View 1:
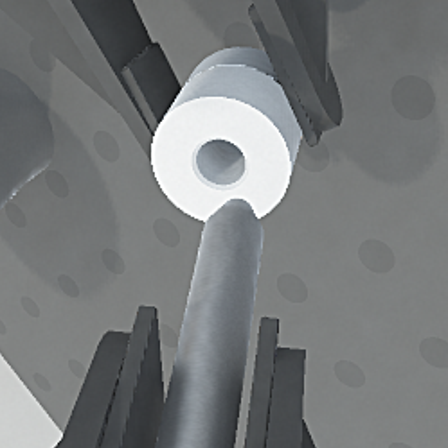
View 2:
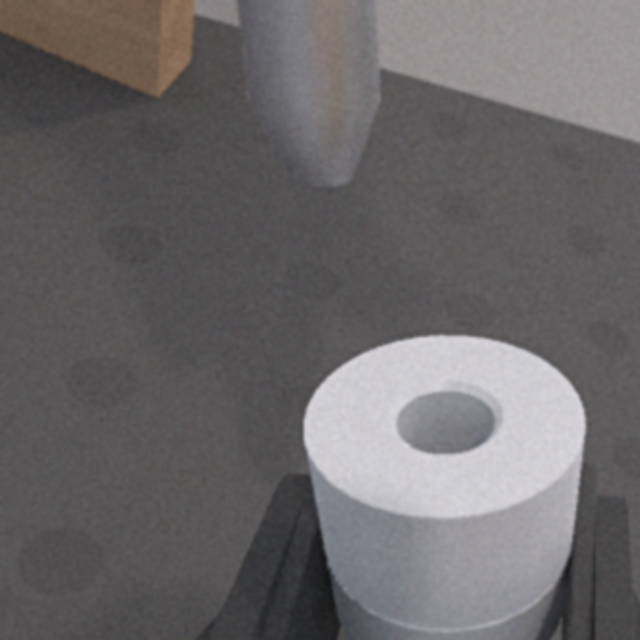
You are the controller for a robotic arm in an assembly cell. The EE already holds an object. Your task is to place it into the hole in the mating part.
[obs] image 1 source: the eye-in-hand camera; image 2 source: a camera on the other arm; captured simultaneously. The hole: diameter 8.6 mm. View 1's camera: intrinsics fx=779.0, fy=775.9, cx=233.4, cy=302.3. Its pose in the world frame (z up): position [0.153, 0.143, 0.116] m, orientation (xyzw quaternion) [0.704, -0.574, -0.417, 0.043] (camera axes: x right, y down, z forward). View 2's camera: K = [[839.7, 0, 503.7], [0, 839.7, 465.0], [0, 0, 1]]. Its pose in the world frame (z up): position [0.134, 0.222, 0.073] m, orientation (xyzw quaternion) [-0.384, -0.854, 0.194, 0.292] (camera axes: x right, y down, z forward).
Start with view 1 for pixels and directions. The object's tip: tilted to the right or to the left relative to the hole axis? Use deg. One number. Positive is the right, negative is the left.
-7

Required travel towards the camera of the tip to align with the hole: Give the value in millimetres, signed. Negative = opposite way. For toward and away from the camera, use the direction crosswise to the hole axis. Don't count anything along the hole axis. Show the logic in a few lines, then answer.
View 1: tip at [237, 209], hole at [220, 164]
View 2: tip at [320, 178], hole at [445, 415]
Let g be the gap along the axis, d the offset away from view 1's camera, and s the offset to the right in view 1
s ≈ 5.2 mm
In view 1 it looks 4.8 mm out along the axis: 0.49 g + 0.87 d - 0.03 s = 4.8
In view 2 it looks 16.6 mm out along the axis: 0.77 g + 0.36 d + 0.53 s = 16.6
Solving: g = 20.8 mm, d = -6.0 mm
Answer: -6.0

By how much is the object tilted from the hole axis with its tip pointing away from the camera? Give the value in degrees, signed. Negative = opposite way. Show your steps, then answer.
If it were straight, the object would be seen about 32° from end-on
It's seen about 40° from end-on
Its back end leans 40 - 32 = 8° further from the camera, so its tip points nearer to the camera
Answer: -8
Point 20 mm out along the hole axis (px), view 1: [192, 225]
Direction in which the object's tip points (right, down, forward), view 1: [0.12, -0.72, 0.69]
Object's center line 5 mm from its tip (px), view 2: [315, 100]
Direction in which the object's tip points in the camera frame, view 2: [-0.04, 0.83, 0.55]
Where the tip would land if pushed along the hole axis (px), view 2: [352, 412]
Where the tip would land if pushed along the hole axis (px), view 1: [261, 145]

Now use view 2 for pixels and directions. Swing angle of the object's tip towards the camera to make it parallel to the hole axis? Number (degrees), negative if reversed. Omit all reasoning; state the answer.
-9

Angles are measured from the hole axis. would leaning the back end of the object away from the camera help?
no
